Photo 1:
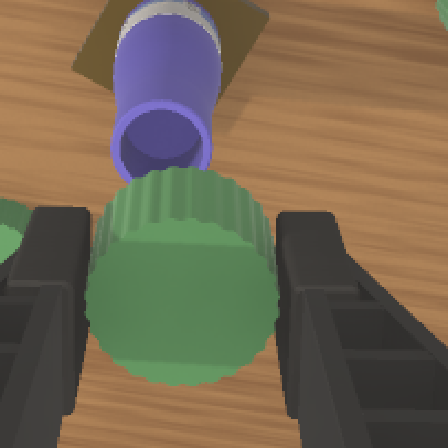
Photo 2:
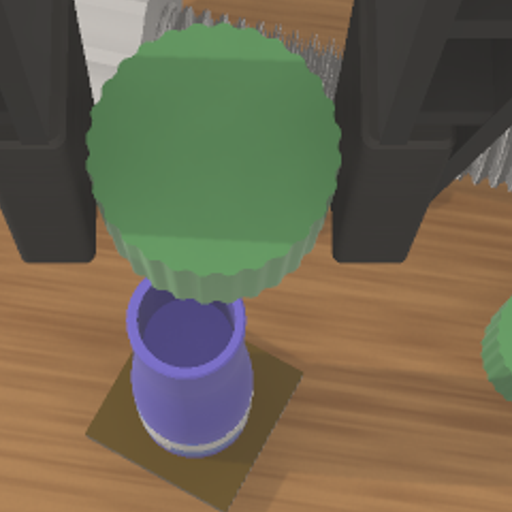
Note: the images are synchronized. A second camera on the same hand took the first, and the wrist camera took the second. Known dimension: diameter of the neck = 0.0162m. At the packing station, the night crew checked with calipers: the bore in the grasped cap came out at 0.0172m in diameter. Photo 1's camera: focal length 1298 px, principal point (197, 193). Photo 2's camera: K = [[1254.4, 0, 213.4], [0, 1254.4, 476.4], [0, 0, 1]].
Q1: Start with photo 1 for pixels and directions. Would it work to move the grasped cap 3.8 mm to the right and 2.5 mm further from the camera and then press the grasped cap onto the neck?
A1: No. That move goes the wrong way. Tilt the grasped cap's rear end 5° nearer to the camera, pivoting on its leading end. Move the grasped cap 3.8 mm to the left and 2.5 mm further from the camera. Then slide it straight on.
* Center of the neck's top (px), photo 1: (161, 149)
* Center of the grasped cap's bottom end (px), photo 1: (183, 247)
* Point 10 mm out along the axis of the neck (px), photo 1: (159, 171)
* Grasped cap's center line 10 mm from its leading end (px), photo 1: (182, 287)
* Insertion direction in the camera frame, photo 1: [0.00, -0.36, 0.93]
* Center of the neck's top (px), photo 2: (186, 319)
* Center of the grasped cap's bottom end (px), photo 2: (214, 191)
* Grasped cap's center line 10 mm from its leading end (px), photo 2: (213, 162)
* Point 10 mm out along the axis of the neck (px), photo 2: (184, 300)
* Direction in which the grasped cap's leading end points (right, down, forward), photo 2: [0.01, 0.04, 1.00]
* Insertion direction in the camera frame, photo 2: [0.00, 0.11, 0.99]
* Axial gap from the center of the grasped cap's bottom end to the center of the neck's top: 43.9 mm
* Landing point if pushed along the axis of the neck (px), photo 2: (215, 302)
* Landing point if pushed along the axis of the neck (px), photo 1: (186, 135)
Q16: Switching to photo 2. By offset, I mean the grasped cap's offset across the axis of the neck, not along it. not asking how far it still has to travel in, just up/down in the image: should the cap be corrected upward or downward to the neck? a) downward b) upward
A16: a
